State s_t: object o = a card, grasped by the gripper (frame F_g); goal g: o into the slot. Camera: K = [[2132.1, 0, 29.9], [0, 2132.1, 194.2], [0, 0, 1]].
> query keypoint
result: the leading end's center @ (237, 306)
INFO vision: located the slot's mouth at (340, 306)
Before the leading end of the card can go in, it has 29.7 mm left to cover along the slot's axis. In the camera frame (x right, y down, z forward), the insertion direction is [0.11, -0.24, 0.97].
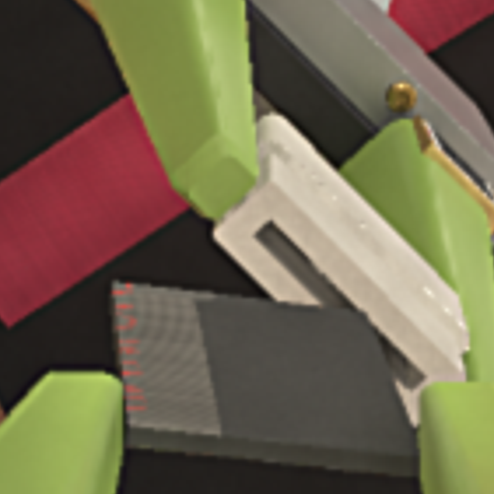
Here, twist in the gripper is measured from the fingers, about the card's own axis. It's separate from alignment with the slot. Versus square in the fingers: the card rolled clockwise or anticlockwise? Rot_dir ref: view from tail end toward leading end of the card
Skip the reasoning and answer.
Clockwise
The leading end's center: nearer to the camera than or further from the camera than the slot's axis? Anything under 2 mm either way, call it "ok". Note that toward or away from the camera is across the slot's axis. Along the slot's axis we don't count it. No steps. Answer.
Nearer
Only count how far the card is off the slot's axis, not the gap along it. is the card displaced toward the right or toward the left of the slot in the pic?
toward the left
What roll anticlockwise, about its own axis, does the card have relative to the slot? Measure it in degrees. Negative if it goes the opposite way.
37.5
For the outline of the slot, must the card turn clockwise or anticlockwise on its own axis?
Clockwise
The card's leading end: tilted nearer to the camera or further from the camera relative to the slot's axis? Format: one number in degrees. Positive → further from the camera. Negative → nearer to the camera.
-4.9
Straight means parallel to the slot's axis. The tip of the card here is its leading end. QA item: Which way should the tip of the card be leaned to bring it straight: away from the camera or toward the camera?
The tip should be leaned 4.9° away from the camera.
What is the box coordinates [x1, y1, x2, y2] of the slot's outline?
[252, 218, 427, 393]
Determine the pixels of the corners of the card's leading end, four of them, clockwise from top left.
(112, 281), (365, 310), (362, 330), (110, 302)
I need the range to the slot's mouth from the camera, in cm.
23.3 cm
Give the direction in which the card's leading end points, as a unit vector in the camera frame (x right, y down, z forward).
[0.00, -0.31, 0.95]
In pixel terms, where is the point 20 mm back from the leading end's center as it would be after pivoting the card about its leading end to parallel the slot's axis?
(233, 373)
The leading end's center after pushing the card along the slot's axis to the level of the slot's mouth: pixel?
(243, 227)
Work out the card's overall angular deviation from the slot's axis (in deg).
7.9
